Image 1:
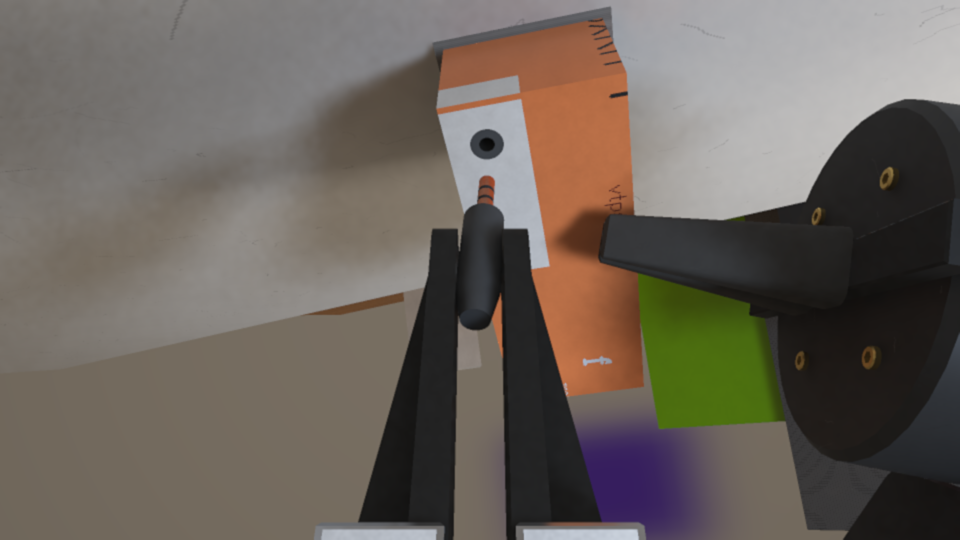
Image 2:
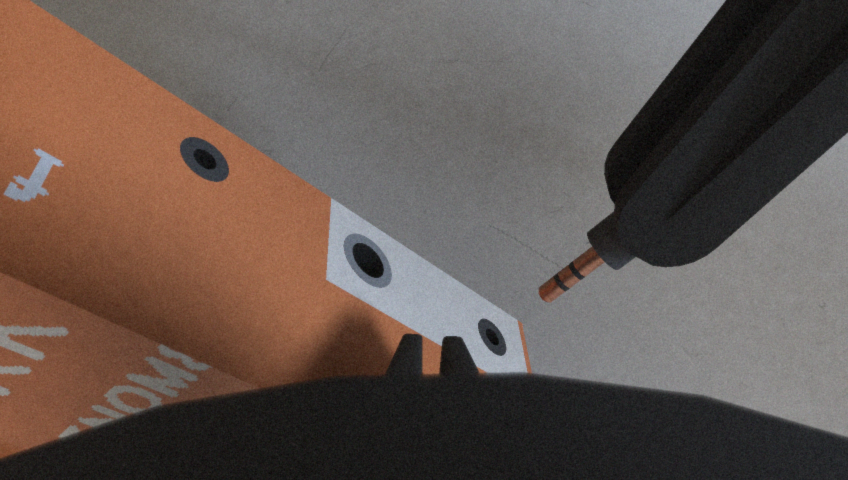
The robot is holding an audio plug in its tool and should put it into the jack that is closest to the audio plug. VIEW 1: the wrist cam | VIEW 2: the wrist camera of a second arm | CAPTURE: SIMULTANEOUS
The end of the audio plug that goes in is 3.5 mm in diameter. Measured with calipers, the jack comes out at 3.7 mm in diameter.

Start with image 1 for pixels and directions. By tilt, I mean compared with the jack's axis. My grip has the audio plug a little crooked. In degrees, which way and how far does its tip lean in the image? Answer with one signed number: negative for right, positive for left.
-3°

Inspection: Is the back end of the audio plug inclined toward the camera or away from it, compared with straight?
The back end is inclined 3° away from the camera.

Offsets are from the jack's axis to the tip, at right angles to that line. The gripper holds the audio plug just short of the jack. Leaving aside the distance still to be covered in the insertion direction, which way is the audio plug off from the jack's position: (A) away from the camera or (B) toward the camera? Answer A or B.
A
